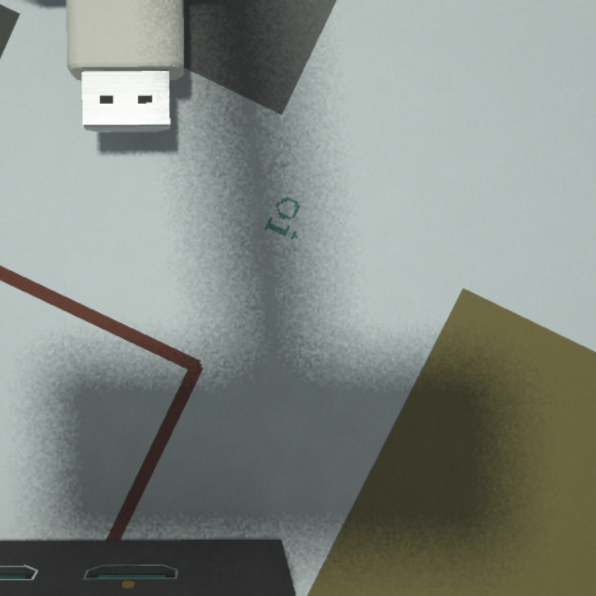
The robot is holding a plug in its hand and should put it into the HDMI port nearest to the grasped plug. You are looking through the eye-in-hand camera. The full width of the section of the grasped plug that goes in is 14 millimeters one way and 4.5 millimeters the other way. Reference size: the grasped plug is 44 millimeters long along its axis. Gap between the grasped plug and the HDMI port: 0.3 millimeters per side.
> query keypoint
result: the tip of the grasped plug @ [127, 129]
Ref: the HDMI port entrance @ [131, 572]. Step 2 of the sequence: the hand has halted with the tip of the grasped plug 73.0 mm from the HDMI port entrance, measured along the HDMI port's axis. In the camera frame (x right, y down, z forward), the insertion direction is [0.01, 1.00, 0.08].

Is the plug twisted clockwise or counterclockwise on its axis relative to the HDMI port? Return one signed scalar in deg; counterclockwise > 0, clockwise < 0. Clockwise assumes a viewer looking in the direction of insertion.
+1

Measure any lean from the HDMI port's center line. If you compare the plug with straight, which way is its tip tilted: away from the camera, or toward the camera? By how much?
Toward the camera, 3 degrees

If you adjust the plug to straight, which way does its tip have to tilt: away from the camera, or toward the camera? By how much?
Away from the camera, 3 degrees

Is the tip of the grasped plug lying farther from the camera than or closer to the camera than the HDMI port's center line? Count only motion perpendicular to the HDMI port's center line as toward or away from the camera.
Farther

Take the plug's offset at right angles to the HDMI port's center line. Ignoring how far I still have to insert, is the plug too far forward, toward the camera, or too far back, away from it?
It's too far back.

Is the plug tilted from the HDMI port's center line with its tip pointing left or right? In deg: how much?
0°

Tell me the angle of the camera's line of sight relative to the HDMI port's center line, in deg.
67

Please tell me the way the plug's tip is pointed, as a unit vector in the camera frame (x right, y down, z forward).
[0.01, 1.00, 0.02]

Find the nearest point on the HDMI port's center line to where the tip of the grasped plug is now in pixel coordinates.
[123, 124]

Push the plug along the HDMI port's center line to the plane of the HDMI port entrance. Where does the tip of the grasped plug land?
[135, 561]

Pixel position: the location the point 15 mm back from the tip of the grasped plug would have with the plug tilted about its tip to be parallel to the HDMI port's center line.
[125, 35]

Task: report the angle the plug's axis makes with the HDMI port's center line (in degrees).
3
